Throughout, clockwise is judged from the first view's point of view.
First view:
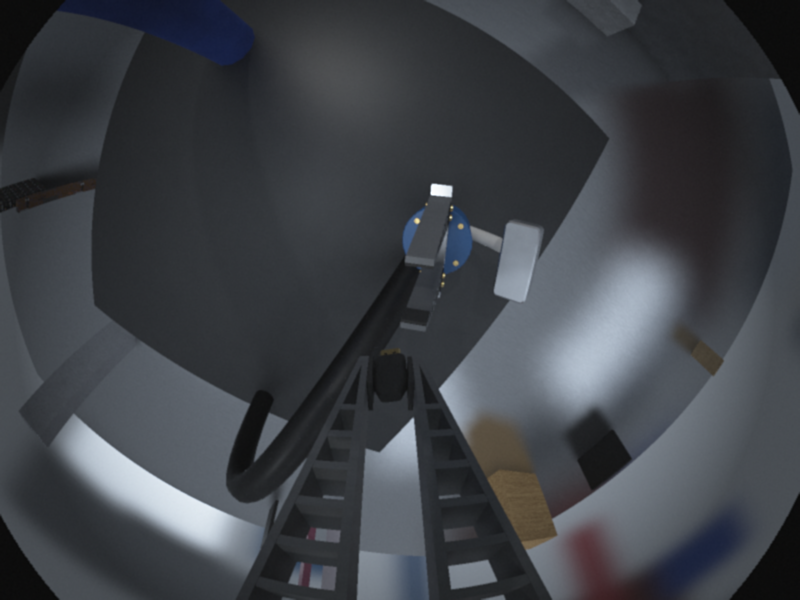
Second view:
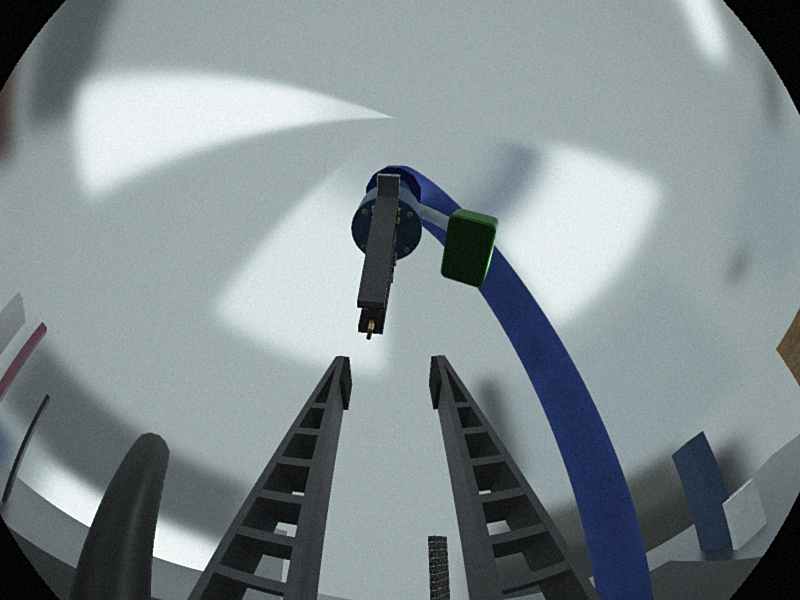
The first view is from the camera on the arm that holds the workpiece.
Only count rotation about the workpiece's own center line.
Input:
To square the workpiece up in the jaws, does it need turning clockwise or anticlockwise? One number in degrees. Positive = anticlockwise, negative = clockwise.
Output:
-10
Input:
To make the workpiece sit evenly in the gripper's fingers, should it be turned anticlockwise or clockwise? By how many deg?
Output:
Clockwise, 10°
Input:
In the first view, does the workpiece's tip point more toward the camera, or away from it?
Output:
Away
